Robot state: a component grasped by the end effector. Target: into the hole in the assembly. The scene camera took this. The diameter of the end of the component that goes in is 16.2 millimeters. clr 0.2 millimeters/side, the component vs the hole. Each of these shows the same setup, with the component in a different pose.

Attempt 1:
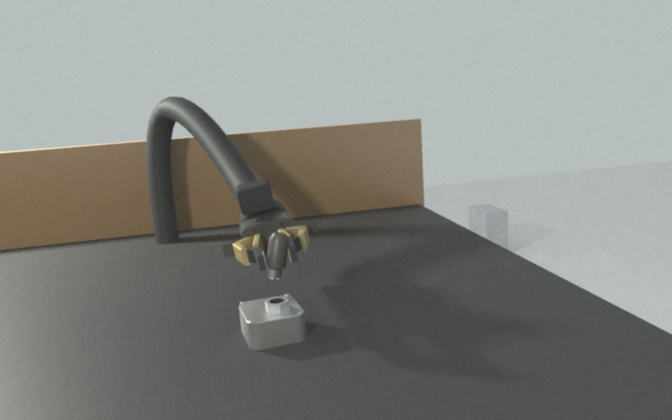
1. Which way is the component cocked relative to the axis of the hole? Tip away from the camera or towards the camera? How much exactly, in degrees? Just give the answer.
Towards, 0.9°
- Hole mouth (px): (276, 300)
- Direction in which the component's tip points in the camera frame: [-0.14, 0.98, 0.16]

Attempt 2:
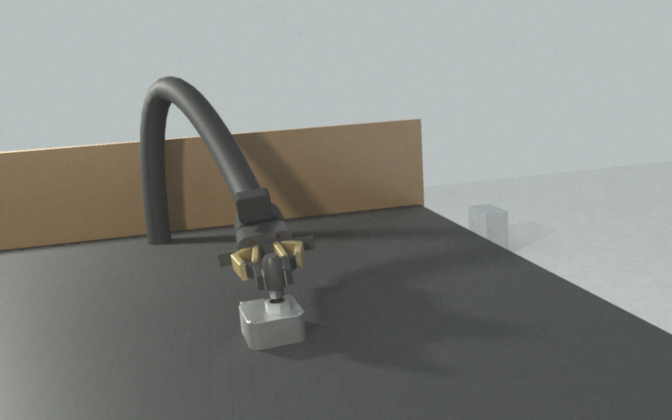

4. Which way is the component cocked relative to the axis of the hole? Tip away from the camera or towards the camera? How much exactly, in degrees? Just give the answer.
Away, 6.2°
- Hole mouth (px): (276, 300)
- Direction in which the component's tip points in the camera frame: [0.12, 0.94, 0.31]

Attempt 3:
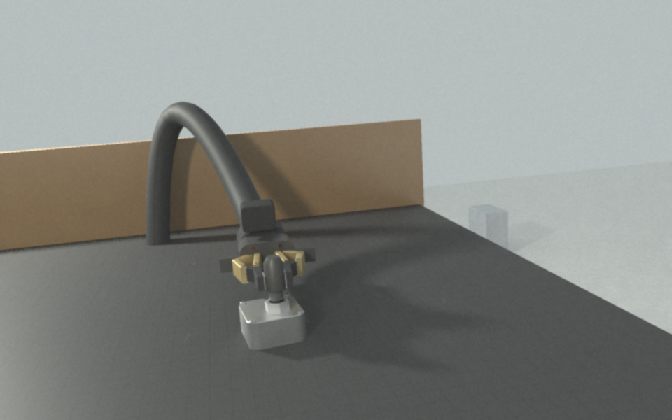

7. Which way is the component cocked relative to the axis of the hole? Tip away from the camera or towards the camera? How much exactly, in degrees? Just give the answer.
0.0°
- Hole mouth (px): (276, 300)
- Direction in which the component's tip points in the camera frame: [0.07, 0.98, 0.20]

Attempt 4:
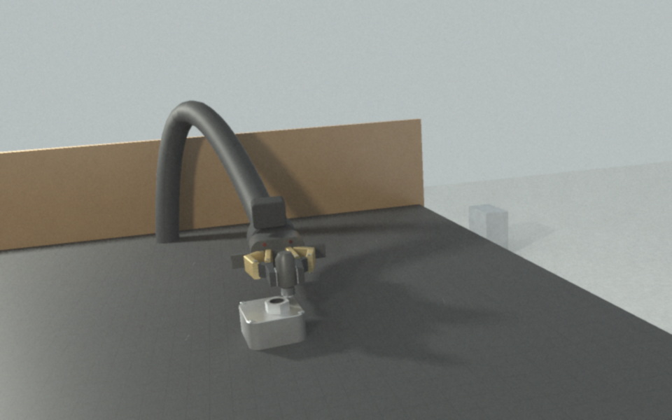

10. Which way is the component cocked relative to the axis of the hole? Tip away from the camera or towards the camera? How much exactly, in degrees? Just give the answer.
0.0°
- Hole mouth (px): (276, 300)
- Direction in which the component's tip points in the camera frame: [0.07, 0.98, 0.20]

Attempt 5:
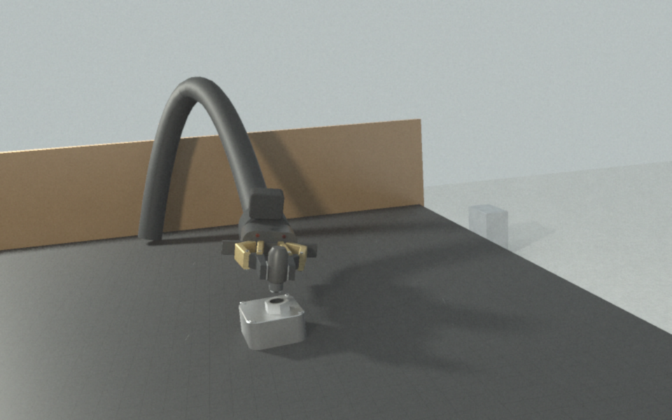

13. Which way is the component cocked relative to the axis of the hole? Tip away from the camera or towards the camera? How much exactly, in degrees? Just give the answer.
Away, 1.5°
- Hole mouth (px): (276, 300)
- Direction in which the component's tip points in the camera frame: [-0.10, 0.97, 0.21]

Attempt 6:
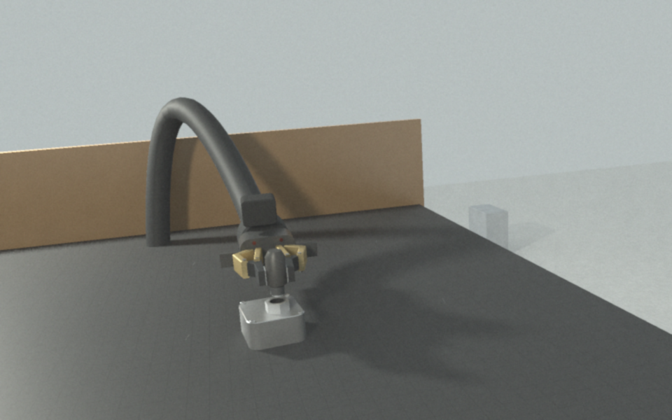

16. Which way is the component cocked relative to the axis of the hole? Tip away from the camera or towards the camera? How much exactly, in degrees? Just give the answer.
Away, 0.7°
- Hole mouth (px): (276, 300)
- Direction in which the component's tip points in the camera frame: [0.04, 0.98, 0.21]

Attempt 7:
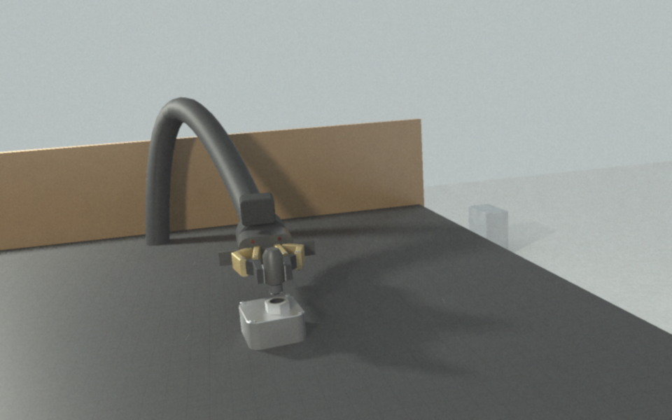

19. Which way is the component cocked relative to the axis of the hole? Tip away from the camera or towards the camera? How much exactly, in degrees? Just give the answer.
Away, 0.3°
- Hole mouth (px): (276, 300)
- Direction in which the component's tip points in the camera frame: [0.07, 0.98, 0.21]

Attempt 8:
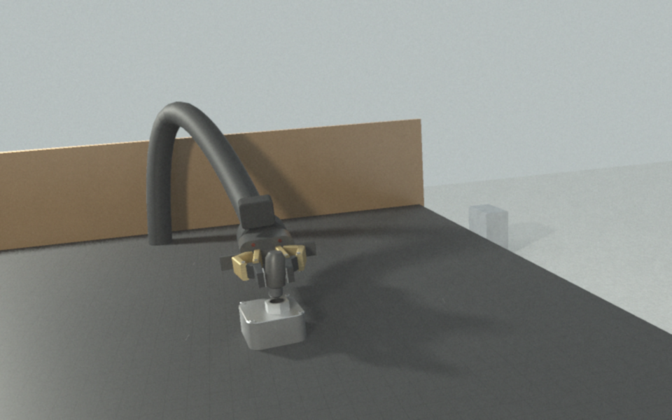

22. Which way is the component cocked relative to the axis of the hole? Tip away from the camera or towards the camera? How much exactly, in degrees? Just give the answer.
Towards, 0.3°
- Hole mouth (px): (276, 300)
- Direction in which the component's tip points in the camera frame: [-0.01, 0.98, 0.19]
